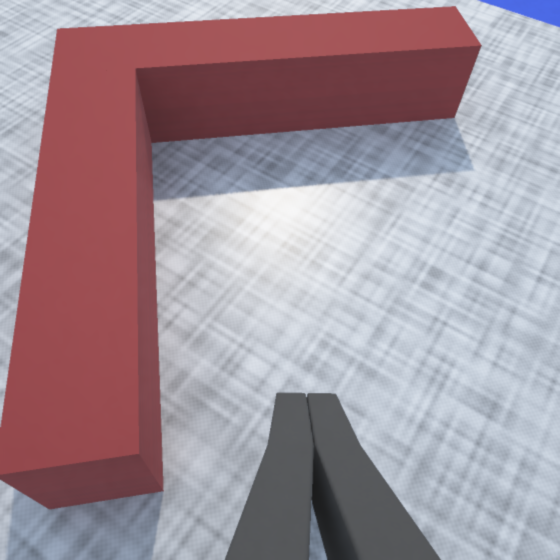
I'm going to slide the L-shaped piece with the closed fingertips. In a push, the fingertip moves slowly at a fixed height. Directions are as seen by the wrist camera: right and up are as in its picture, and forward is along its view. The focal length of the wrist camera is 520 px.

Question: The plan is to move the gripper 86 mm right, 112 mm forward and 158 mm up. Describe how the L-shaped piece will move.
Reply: It slides, and turns counterclockwise by about 10° (seen from above).
